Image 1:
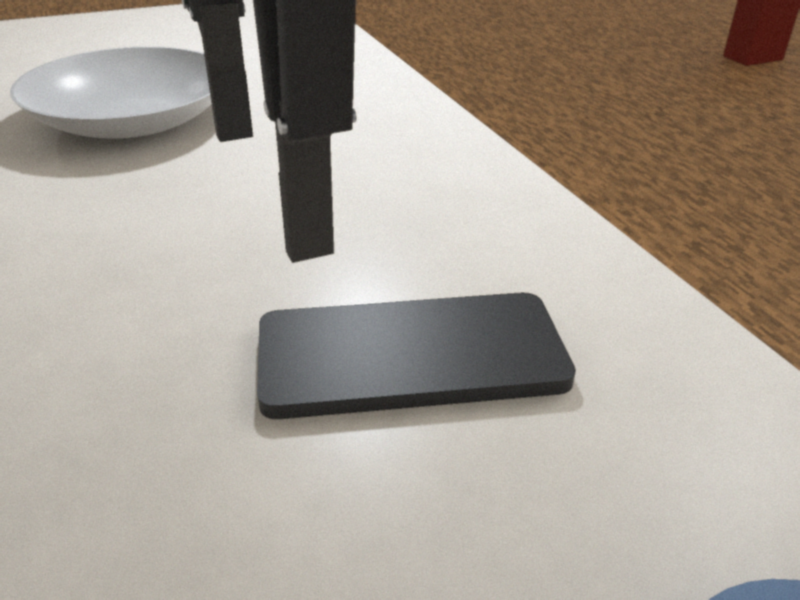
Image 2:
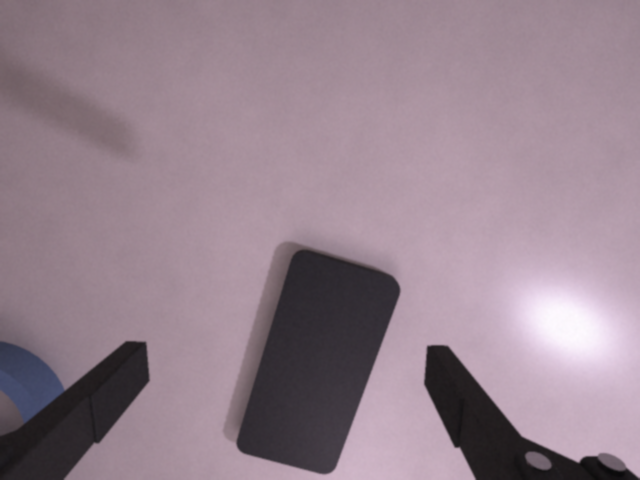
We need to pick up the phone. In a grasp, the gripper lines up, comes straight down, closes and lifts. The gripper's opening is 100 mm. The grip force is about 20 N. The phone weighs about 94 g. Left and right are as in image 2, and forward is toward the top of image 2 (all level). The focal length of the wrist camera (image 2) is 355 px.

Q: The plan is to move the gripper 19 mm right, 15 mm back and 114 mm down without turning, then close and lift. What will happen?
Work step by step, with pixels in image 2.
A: Open fingertips: (257, 293) and (403, 295)
Their height above the table: 5 mm
Way in: clear.
The fingers overlap it by 4 mm from their tips.
Width at the pads: 82 mm
Once gripped, the pads press on it about 5° from head-on.
Weight: about 94 g
Center of mass: (314, 367), 58 mm horizontally from the middle of where it's gripped
The pads can hold that.
Answer: It's held firmly, and lifts cleanly.
